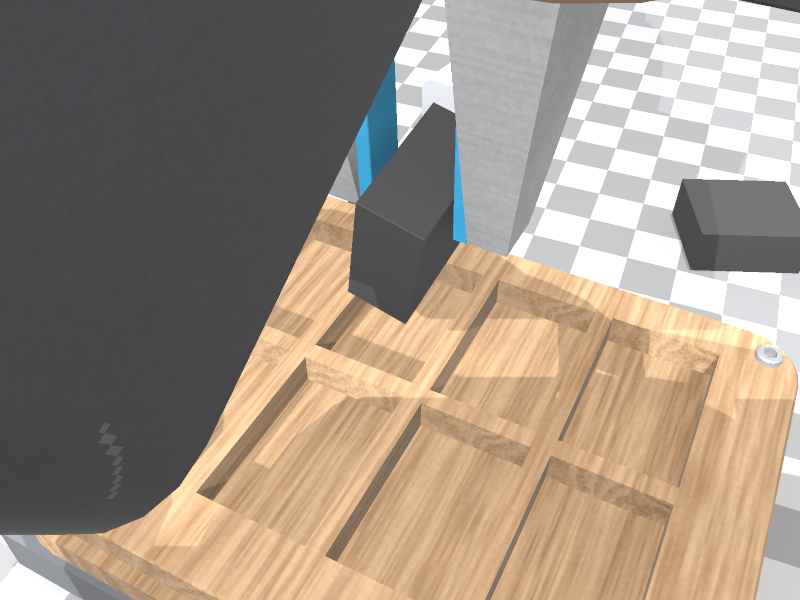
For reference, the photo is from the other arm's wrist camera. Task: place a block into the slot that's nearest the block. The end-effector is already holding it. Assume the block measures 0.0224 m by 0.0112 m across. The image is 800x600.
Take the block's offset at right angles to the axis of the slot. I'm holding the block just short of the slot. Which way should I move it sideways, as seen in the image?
Left.

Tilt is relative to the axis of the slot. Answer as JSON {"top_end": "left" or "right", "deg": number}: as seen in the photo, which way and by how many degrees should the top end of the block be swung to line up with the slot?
{"top_end": "left", "deg": 6}

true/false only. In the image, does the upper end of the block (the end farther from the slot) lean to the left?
false

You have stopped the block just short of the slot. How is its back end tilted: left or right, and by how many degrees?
Right, 6°

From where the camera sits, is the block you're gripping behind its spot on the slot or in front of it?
Behind

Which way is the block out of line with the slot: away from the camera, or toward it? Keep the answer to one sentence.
It is out of line away from the camera.

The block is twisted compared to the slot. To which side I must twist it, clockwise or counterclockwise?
Counterclockwise

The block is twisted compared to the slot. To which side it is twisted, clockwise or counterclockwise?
Clockwise

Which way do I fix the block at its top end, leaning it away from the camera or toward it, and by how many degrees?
Away from the camera, 18°
